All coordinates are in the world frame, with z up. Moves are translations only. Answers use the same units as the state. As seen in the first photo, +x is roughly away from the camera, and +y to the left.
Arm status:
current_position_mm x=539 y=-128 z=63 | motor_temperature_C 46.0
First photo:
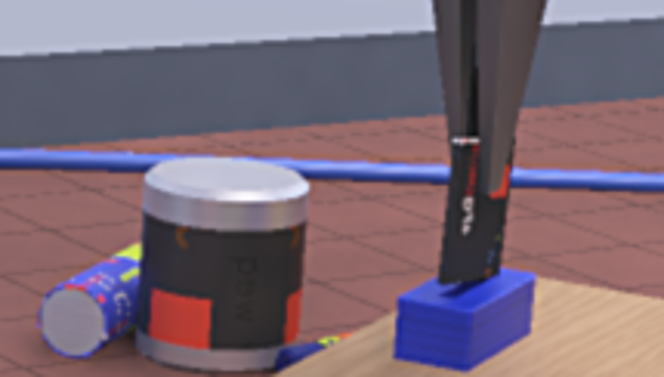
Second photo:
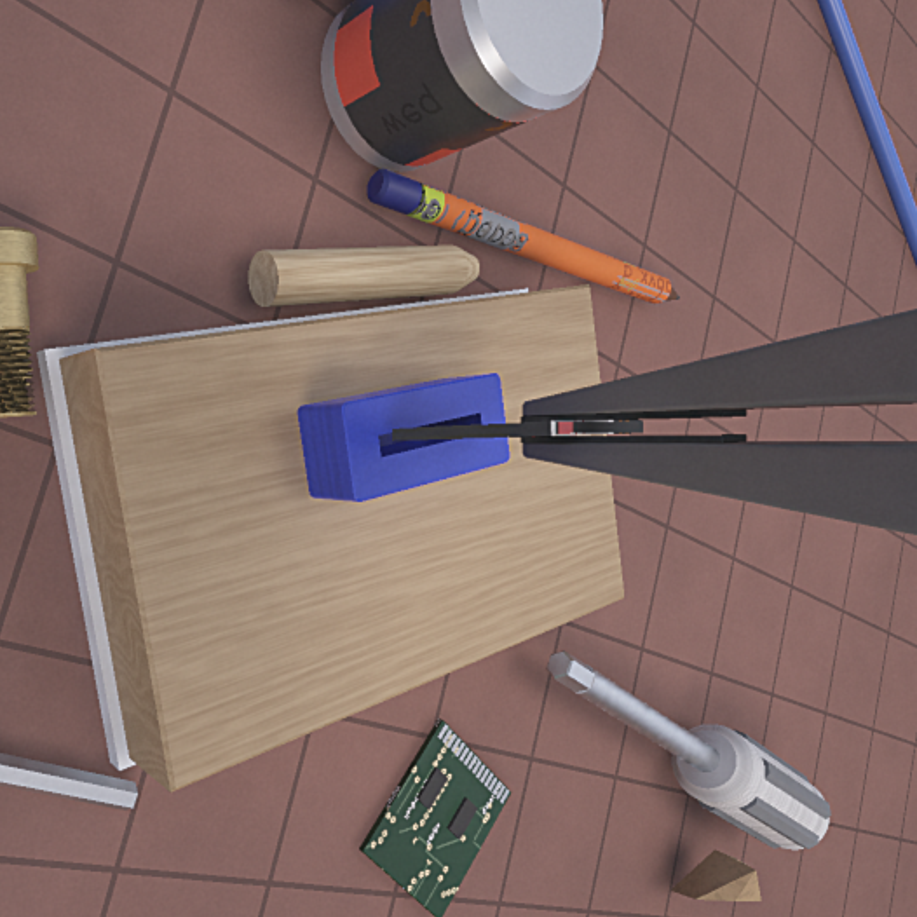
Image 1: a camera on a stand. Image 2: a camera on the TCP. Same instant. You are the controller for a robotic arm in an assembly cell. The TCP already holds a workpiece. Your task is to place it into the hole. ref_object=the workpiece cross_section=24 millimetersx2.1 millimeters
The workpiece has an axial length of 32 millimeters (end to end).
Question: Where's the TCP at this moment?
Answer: x=539 y=-128 z=63
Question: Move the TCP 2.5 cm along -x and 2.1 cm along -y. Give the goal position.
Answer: x=514 y=-149 z=63
